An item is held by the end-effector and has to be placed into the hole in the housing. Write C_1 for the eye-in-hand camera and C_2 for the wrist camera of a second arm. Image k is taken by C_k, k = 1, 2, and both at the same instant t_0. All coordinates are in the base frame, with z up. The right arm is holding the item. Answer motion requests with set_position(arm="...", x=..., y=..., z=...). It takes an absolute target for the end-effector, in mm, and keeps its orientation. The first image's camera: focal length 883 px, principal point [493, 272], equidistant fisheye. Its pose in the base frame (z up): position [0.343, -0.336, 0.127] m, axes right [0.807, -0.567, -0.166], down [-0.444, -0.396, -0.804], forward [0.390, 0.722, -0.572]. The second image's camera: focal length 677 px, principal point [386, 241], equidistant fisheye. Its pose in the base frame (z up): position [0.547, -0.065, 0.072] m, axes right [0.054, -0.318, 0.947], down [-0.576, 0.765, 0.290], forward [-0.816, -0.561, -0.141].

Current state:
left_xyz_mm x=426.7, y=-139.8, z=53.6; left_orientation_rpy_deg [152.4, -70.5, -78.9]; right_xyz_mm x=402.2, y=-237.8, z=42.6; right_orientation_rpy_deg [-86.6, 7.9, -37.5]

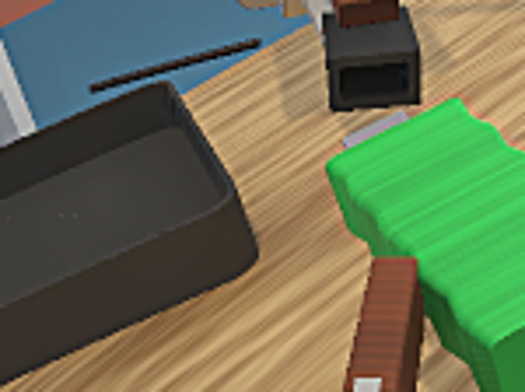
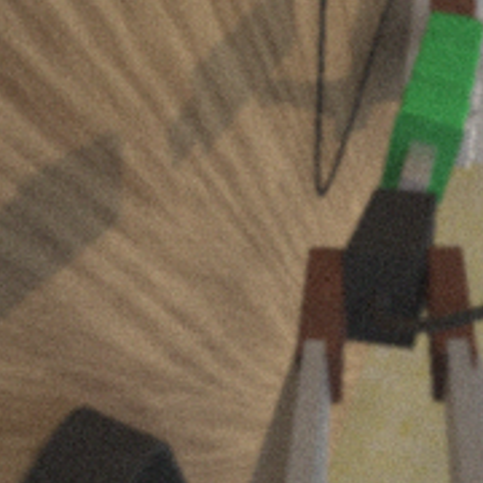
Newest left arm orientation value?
[152.4, -70.5, -78.9]
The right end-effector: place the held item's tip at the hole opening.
set_position(arm="right", x=413.3, y=-218.9, z=46.4)
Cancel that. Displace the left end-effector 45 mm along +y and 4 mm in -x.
set_position(arm="left", x=422.7, y=-94.8, z=53.6)
